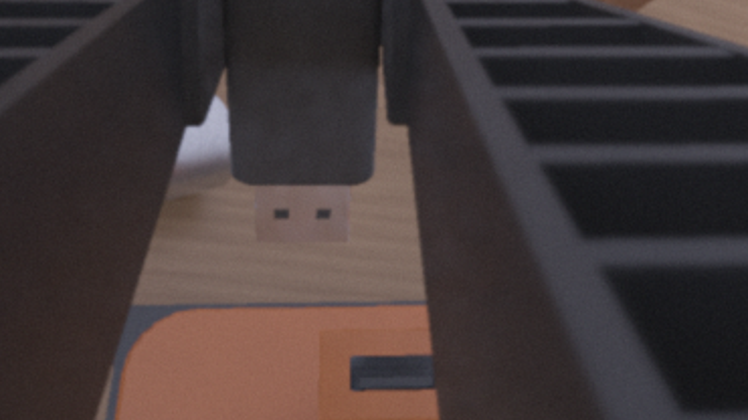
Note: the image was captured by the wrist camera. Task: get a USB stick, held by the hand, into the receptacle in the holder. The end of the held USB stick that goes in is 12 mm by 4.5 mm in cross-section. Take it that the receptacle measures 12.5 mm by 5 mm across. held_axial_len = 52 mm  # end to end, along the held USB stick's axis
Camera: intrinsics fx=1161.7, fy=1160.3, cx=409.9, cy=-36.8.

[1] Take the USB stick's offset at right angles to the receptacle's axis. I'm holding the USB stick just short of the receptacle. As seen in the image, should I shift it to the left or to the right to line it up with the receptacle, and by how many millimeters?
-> To the right, 12 mm
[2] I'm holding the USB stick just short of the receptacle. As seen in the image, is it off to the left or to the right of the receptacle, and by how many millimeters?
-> To the left, 12 mm
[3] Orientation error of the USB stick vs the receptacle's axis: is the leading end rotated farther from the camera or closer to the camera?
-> closer
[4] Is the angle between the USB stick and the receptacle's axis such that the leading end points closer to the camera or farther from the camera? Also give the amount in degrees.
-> 9° closer
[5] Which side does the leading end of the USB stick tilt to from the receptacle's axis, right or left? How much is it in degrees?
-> 1° left
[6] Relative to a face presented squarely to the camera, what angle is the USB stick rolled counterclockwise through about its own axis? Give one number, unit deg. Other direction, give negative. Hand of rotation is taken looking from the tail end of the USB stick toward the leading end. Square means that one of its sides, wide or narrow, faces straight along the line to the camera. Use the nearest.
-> -2
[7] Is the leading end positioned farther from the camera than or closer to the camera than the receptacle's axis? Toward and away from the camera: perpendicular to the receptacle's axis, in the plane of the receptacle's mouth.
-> farther
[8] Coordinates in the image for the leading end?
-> (303, 230)
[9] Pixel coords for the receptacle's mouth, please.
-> (396, 372)
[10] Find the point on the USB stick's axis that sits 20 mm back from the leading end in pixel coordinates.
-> (303, 118)
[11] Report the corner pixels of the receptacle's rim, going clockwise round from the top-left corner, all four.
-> (349, 355), (442, 354), (444, 389), (349, 391)
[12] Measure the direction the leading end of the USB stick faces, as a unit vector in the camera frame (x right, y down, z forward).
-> [-0.05, 0.81, 0.58]
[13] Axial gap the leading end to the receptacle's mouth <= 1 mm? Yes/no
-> no
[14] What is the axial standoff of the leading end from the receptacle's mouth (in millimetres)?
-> 15
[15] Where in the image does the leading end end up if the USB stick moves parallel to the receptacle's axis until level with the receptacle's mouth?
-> (306, 288)
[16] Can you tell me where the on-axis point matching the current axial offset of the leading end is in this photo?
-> (399, 317)
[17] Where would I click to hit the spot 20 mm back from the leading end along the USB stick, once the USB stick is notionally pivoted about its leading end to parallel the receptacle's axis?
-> (298, 137)
